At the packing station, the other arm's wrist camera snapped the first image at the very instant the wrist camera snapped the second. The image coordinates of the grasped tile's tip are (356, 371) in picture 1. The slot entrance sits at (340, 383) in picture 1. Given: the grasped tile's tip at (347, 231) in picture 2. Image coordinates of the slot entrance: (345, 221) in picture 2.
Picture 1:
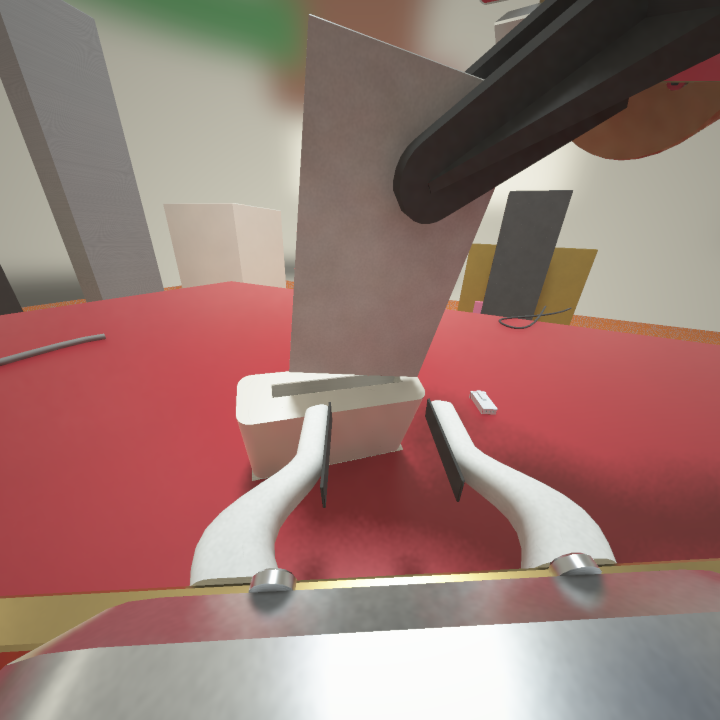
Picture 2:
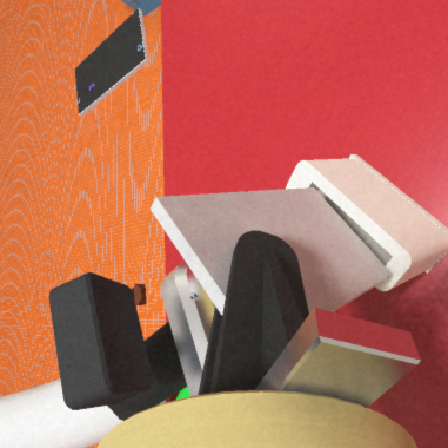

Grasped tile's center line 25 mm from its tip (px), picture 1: (367, 322)
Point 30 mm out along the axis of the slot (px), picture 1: (347, 331)
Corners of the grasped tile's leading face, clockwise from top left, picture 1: (289, 364), (413, 370), (417, 377), (289, 372)
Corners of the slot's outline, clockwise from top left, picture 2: (311, 181), (392, 256), (384, 266), (306, 191)
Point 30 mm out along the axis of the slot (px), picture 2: (308, 230)
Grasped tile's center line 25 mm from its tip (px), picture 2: (322, 238)
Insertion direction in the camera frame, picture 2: [0.73, -0.17, 0.67]
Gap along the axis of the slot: 6.6 mm
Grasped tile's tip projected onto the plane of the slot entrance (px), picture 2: (354, 229)
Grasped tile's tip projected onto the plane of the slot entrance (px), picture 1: (354, 381)
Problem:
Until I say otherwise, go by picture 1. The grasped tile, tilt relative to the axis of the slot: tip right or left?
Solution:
Left
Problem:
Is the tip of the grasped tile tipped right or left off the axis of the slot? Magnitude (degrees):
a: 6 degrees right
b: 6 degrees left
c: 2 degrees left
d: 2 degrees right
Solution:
c
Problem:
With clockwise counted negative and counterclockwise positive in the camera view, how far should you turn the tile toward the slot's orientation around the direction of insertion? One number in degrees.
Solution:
+7°
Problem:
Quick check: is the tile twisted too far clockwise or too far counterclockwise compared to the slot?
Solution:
clockwise
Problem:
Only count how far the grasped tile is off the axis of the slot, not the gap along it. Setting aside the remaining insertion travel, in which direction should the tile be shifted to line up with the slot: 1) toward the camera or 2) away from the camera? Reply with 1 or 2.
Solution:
1
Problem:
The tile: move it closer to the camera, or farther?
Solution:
Closer
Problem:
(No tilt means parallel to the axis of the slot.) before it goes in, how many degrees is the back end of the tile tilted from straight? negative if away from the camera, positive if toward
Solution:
-8°
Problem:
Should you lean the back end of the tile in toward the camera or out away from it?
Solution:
toward
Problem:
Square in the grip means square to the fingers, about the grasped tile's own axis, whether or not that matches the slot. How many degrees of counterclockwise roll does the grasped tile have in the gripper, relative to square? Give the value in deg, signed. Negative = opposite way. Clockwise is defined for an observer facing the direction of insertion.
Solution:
-7
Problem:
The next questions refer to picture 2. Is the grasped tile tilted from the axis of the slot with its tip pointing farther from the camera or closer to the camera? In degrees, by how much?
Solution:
9 degrees farther
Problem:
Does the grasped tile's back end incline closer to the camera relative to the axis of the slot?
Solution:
Yes
